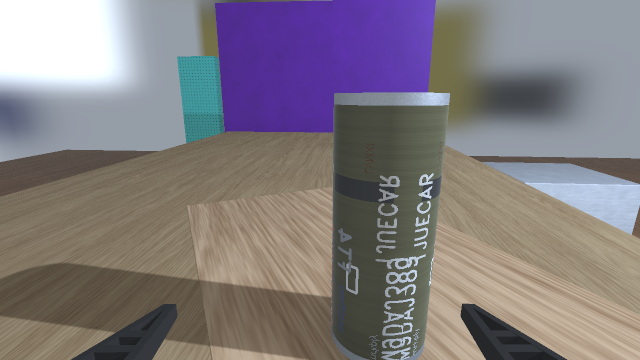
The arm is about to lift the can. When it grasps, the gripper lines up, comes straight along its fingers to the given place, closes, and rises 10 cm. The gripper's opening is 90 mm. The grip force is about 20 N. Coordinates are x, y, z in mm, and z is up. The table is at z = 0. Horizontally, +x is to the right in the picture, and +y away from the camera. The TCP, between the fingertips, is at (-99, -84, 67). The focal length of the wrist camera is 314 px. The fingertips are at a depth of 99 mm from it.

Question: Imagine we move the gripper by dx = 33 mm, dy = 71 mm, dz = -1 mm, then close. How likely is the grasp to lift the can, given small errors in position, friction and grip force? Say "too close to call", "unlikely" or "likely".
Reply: likely

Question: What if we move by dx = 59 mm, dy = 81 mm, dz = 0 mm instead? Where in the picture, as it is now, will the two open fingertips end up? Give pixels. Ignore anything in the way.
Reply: (343, 216) and (501, 216)

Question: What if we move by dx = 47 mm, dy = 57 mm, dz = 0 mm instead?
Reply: (324, 233) and (506, 233)

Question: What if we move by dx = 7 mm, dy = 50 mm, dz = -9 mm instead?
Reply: (240, 258) and (428, 258)

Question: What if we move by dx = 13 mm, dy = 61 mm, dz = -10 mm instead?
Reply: (257, 248) and (432, 248)

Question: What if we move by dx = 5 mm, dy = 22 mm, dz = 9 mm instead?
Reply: (214, 251) and (451, 251)

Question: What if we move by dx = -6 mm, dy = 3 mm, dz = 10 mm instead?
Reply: (159, 277) and (441, 277)
